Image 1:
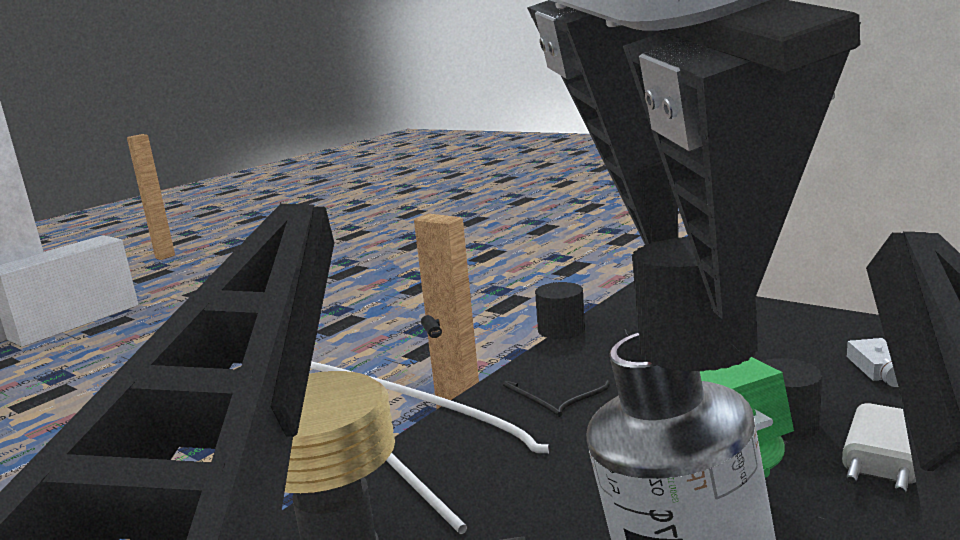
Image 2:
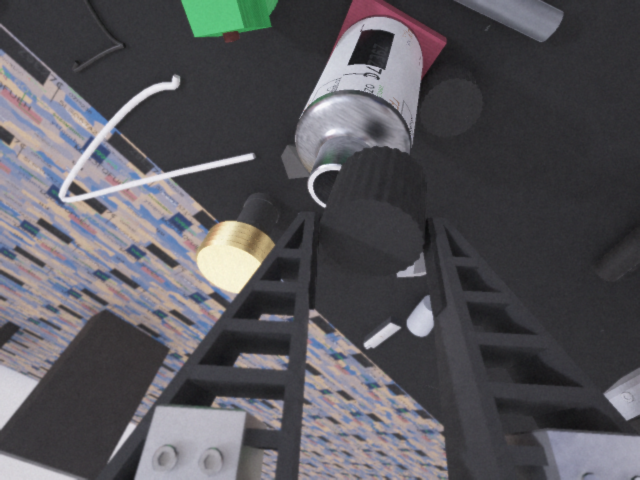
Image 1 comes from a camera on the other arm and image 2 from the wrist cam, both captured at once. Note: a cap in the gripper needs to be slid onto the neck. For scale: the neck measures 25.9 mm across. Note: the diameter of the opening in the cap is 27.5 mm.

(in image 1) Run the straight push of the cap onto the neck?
No. Tilt the cap's tail end 7° to the left and 3° nearer to the camera, pivoting on its leading end. Move the cap 13 mm to the left and 12 mm further from the camera. Then slide it straight on.
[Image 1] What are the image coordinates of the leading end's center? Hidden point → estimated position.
(698, 348)
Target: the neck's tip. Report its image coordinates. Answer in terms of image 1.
(650, 346)
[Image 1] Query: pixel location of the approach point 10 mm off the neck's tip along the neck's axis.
(644, 316)
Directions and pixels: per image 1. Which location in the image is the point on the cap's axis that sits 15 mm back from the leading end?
(694, 299)
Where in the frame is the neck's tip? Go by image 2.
(338, 190)
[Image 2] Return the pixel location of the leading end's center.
(380, 186)
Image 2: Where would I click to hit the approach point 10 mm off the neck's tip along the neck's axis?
(332, 208)
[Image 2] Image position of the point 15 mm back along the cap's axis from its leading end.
(375, 211)
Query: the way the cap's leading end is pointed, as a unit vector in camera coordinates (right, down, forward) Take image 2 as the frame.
[0.25, -0.69, 0.68]
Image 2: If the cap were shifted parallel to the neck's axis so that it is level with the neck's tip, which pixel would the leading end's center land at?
(381, 182)
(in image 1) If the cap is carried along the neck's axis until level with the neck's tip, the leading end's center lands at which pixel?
(699, 355)
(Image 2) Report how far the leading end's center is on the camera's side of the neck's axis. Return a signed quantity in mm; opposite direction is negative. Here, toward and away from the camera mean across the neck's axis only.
10
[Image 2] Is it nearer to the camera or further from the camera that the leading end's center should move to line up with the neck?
further
